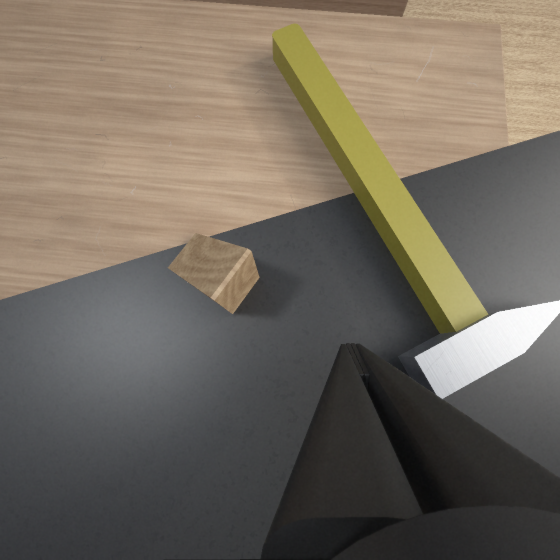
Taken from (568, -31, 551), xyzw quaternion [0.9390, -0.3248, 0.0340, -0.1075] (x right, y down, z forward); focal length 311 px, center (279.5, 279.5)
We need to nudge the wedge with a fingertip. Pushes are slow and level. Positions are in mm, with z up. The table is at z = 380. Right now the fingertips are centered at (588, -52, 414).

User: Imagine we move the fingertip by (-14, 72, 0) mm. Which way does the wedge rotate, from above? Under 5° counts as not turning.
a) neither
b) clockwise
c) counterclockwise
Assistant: c

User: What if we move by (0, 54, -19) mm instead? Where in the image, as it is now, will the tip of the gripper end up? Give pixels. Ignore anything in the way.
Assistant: (272, 273)
